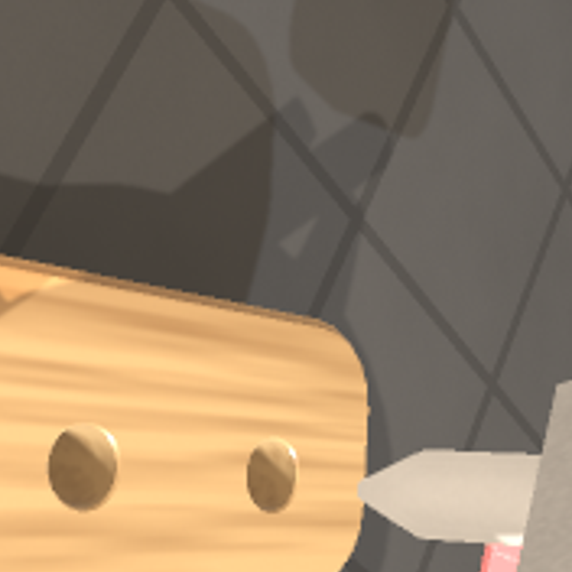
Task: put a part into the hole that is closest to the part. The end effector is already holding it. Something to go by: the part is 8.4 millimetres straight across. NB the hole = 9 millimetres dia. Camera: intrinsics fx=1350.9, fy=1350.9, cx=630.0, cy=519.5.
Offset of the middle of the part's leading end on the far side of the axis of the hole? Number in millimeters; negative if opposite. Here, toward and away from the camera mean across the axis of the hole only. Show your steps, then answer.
Tip at (363, 490), hole at (85, 466)
Gap along the axis ≈ 35.8 mm
Pushed straight in, it lands at (101, 472)
Its miss has a component of 16.7 px further from the camera
Scale that way ≈ 7.54 px/mm
Offset = 16.7 / 7.54 = 2.2 mm
Answer: 2.2
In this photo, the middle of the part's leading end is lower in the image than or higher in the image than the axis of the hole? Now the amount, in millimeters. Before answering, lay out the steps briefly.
Tip at (363, 490), hole at (85, 466)
Gap along the axis ≈ 35.8 mm
Pushed straight in, it lands at (101, 472)
Its miss has a component of 4.6 px toward the bottom of the picture
Scale that way ≈ 9.27 px/mm
Offset = 4.6 / 9.27 = 0.5 mm
Answer: Lower, 0.5 mm
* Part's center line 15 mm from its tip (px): (493, 498)
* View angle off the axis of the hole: 41°
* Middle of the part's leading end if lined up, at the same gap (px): (349, 484)
